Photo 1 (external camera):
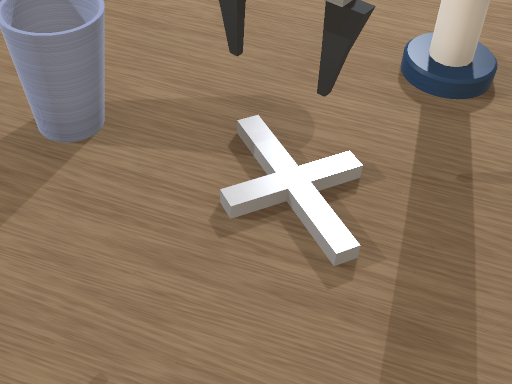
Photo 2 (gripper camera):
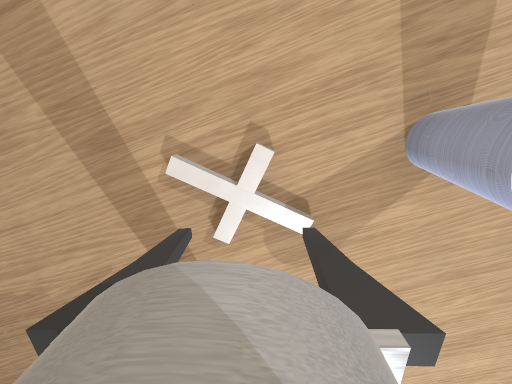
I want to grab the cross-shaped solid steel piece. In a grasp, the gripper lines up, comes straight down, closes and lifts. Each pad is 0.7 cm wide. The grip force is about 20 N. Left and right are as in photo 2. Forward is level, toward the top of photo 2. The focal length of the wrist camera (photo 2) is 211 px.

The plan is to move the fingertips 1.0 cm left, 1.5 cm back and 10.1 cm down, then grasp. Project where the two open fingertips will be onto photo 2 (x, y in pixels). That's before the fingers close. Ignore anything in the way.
(213, 198) and (274, 198)

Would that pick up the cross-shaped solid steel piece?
Yes.

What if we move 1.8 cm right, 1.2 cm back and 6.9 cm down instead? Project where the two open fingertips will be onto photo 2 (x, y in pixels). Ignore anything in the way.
(235, 207) and (307, 207)

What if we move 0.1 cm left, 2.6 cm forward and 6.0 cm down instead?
(210, 170) and (290, 168)

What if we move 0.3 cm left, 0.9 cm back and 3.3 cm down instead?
(202, 221) and (290, 221)

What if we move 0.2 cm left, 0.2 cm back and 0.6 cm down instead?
(192, 230) and (297, 229)
